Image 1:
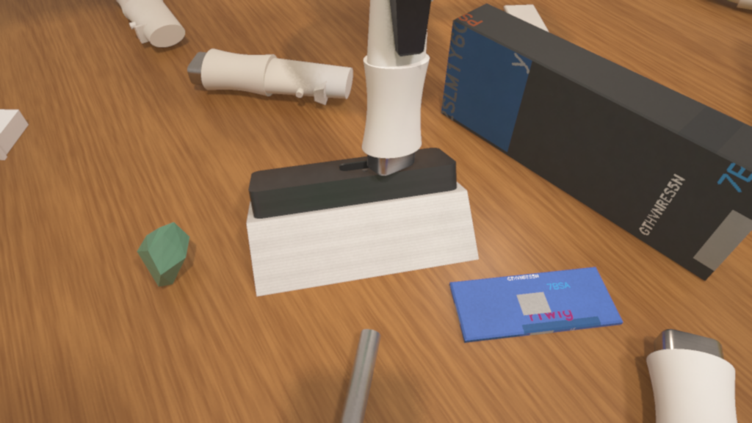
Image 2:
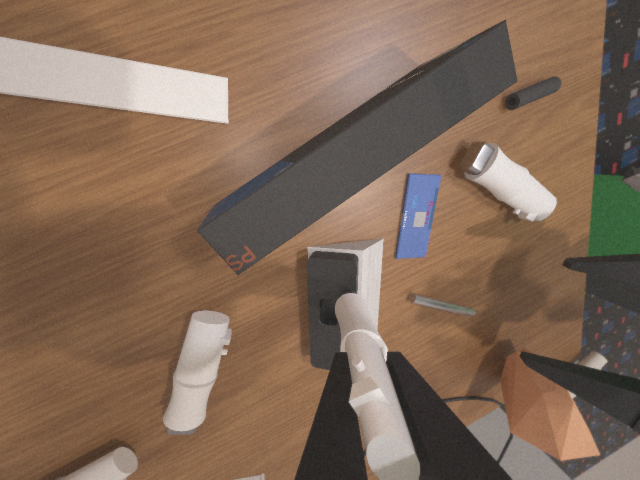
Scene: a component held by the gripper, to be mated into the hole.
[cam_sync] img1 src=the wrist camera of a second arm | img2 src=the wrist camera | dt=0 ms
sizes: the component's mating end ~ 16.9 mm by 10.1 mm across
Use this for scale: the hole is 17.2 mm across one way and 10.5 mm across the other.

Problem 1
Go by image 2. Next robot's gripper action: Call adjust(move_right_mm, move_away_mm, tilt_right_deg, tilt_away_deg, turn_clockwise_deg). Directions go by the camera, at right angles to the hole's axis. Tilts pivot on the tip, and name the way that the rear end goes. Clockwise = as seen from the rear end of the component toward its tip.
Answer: adjust(-11.2, 11.8, -13, 8, 29)
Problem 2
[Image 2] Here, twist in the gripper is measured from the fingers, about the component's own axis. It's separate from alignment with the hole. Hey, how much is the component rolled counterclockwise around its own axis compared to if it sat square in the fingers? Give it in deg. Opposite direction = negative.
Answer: 29
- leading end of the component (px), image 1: x=390, y=164
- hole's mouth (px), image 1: x=361, y=164
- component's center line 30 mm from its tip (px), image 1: x=395, y=85
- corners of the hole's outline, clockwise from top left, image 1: x=338, y=164, x=380, y=158, x=386, y=165, x=341, y=171
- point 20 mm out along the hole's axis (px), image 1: x=356, y=113
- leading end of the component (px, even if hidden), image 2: x=351, y=304
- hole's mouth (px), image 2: x=328, y=312
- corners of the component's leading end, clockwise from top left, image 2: x=336, y=296, x=352, y=288, x=365, y=312, x=350, y=319
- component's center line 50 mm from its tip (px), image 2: x=370, y=375
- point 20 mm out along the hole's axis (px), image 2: x=320, y=336
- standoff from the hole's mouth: 2.4 mm
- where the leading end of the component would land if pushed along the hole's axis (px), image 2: x=352, y=302
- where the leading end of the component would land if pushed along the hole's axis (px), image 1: x=391, y=171
